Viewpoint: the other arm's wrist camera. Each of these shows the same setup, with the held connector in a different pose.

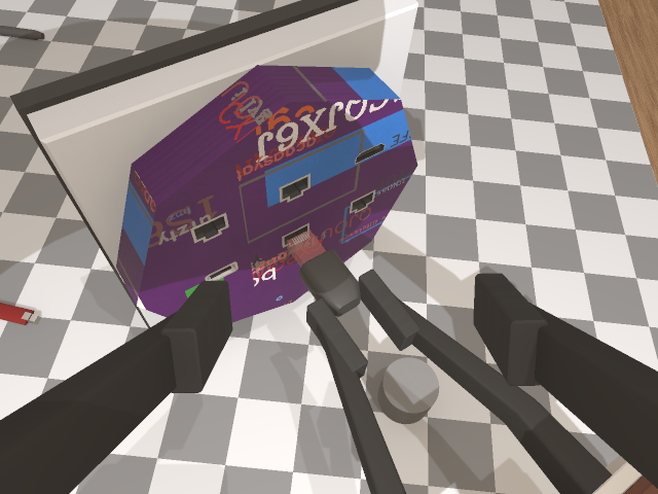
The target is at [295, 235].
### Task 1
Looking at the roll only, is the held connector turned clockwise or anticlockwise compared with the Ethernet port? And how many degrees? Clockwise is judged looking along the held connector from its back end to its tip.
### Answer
0°
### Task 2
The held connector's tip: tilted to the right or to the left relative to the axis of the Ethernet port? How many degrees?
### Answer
0°
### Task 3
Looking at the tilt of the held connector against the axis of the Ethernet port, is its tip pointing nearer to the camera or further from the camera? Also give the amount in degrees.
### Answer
0°

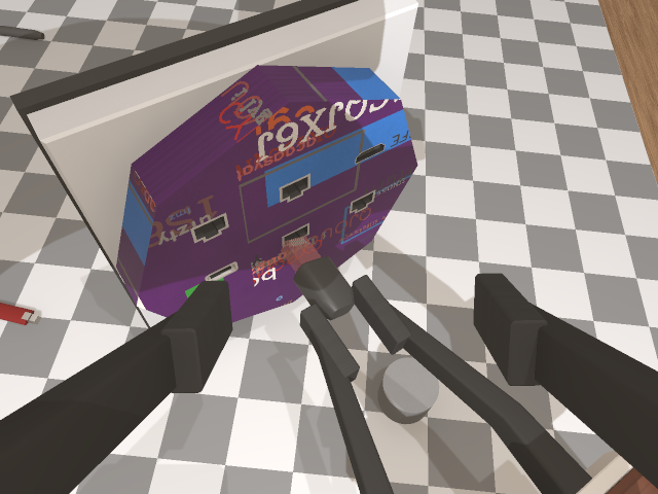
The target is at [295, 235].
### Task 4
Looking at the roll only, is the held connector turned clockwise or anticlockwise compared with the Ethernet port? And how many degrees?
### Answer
Clockwise, 21°
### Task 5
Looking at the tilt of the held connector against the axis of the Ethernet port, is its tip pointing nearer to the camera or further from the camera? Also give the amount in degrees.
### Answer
Nearer, 2°

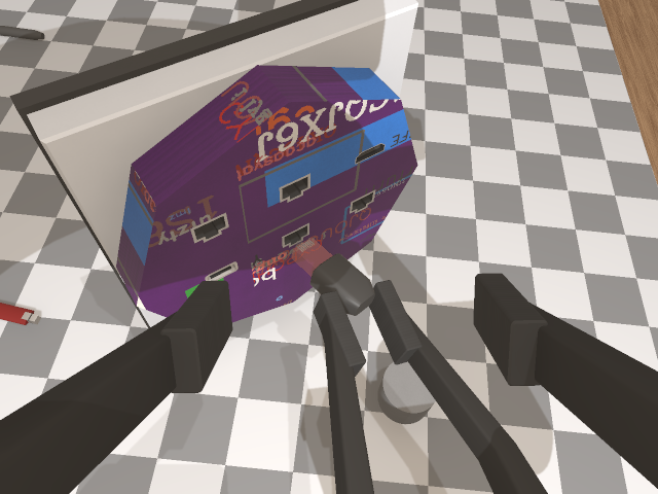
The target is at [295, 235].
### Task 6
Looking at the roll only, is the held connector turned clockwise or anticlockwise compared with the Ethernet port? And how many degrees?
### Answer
Clockwise, 12°
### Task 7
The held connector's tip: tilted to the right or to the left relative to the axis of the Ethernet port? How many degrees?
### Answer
Left, 11°
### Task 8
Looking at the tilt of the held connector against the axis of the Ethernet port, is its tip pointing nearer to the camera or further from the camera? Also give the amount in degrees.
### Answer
Nearer, 3°

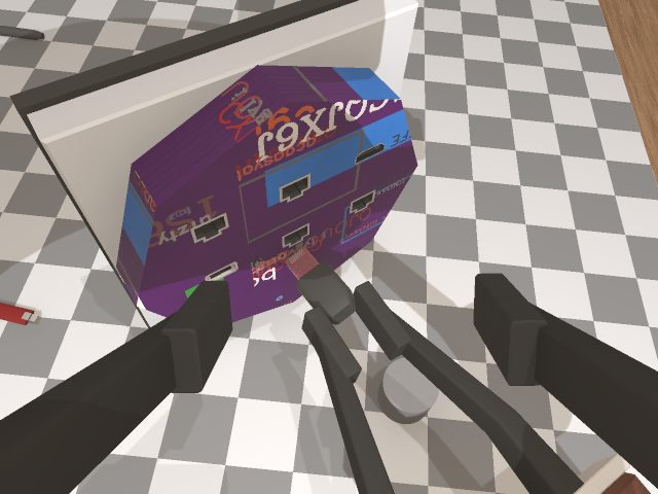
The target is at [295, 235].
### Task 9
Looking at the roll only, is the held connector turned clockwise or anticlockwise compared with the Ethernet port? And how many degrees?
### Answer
Anticlockwise, 14°
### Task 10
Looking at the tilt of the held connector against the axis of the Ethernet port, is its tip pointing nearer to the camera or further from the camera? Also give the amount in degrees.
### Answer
Further, 10°

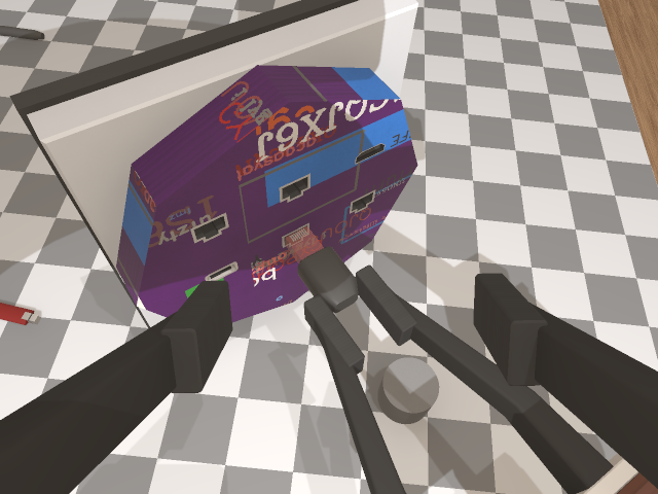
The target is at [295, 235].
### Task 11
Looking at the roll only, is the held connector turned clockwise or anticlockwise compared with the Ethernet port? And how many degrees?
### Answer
0°
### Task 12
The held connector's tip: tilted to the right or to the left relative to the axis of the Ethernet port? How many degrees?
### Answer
0°
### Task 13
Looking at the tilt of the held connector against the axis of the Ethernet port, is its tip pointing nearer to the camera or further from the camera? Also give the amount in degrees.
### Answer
0°

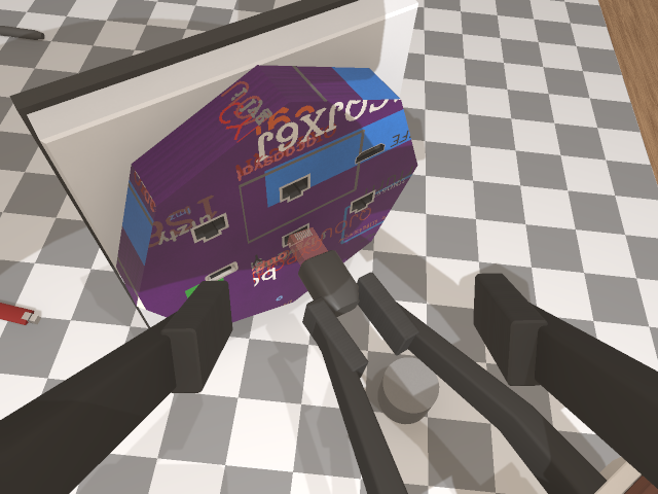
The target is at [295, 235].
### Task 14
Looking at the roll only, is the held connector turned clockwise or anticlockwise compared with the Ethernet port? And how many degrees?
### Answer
Clockwise, 9°
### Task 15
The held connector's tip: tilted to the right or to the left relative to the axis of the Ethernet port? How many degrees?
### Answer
Right, 4°
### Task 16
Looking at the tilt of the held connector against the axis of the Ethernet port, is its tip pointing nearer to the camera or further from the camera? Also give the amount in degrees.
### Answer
Nearer, 3°
